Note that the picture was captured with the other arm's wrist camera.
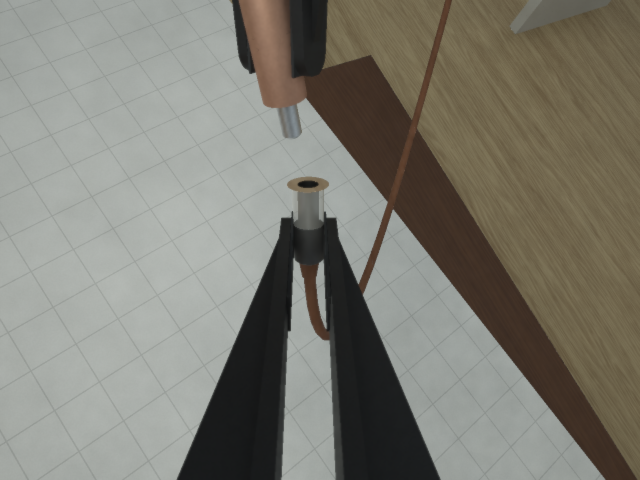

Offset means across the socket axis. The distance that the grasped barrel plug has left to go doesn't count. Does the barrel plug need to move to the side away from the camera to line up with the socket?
No

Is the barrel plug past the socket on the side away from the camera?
Yes

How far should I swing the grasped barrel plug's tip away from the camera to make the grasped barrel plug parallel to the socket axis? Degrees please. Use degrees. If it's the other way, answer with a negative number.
-10

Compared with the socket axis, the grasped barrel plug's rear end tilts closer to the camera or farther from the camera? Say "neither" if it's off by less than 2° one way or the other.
closer

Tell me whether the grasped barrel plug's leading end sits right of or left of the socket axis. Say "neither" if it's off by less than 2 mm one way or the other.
left

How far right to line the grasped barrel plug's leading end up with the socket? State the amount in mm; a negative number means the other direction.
+4.0

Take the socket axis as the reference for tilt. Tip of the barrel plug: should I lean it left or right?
Left.

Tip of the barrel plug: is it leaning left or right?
Right.
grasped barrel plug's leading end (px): (292, 136)
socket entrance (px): (308, 184)
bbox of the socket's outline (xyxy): [297, 180, 318, 188]
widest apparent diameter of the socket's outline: 21 px
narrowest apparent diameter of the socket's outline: 8 px
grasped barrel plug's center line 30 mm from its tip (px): (269, 22)
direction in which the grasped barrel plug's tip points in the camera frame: [0.15, 0.78, 0.61]

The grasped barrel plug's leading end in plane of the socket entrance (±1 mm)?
no
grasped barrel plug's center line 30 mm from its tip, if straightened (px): (289, 17)
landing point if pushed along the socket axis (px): (293, 179)
